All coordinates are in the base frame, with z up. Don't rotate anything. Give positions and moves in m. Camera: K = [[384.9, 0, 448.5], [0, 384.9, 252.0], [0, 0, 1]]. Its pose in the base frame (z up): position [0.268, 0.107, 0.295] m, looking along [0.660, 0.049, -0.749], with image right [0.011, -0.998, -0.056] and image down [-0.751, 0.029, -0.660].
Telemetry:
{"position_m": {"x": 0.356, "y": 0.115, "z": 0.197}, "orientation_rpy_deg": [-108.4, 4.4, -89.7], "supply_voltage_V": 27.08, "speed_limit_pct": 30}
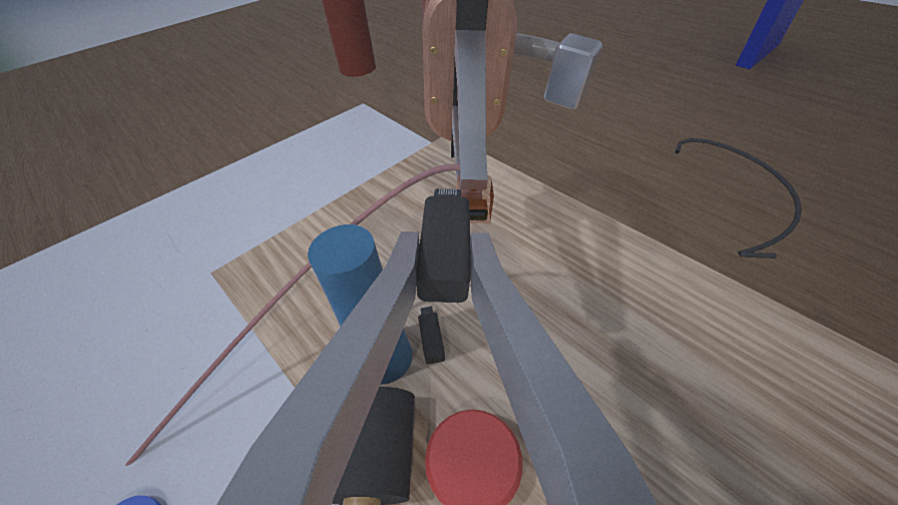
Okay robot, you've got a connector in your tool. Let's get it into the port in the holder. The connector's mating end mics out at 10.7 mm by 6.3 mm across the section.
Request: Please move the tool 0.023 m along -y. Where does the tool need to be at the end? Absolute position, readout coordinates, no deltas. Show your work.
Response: Now at {"x": 0.356, "y": 0.115, "z": 0.197}
Move by {"x": 0.000, "y": -0.023, "z": 0.000}
x: 0.356 + 0.000 = 0.356
y: 0.115 - 0.023 = 0.092
z: 0.197 + 0.000 = 0.197
Answer: {"x": 0.356, "y": 0.092, "z": 0.197}
